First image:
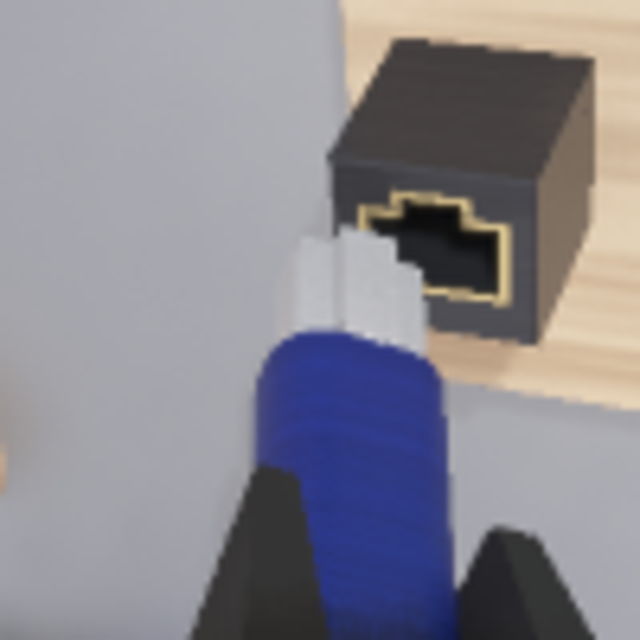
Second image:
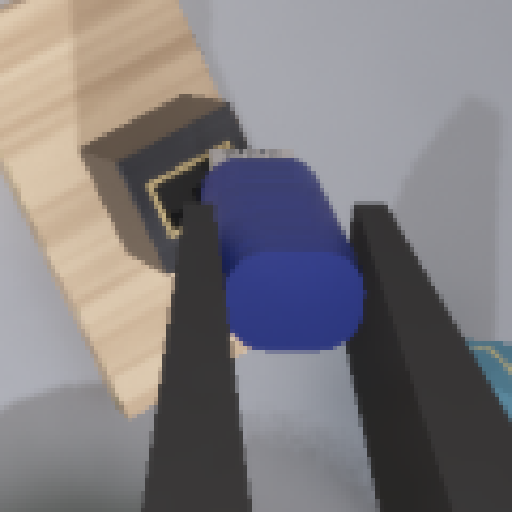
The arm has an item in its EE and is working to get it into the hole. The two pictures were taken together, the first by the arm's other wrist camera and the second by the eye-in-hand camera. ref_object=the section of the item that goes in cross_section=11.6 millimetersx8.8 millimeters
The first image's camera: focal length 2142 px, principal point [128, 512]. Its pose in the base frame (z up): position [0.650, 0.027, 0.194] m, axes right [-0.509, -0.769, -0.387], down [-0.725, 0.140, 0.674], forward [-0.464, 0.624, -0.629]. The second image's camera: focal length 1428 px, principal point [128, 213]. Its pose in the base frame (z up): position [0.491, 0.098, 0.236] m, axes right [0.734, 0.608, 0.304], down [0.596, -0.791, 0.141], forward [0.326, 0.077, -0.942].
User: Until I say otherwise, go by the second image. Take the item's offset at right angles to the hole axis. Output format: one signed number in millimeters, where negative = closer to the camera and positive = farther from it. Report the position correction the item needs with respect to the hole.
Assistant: -4.5
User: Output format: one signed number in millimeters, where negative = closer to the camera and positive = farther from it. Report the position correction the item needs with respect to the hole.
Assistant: -4.5
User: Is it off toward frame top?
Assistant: Yes
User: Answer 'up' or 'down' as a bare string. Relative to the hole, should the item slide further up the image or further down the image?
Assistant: down
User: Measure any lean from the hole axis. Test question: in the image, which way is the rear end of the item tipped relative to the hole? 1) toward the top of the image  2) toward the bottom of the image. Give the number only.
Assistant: 2
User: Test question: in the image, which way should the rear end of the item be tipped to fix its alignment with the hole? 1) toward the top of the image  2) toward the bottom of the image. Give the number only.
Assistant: 1
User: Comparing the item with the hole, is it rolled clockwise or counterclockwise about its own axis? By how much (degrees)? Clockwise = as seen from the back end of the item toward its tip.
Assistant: 24° clockwise
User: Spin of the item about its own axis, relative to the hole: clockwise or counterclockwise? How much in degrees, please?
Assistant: 24° clockwise
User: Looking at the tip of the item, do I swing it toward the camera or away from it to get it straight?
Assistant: Toward
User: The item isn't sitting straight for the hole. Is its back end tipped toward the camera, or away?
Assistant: Toward
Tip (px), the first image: [348, 277]
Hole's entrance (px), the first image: [433, 255]
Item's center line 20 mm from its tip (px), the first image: [349, 426]
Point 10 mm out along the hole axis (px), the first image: [399, 323]
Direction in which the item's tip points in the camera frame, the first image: [0.07, -0.70, 0.71]
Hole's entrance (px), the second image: [199, 189]
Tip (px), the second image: [250, 171]
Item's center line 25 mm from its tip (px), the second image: [267, 222]
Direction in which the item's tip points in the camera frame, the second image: [0.00, -0.28, 0.96]
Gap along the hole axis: 4.6 mm
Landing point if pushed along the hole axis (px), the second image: [237, 167]
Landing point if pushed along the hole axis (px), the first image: [364, 247]
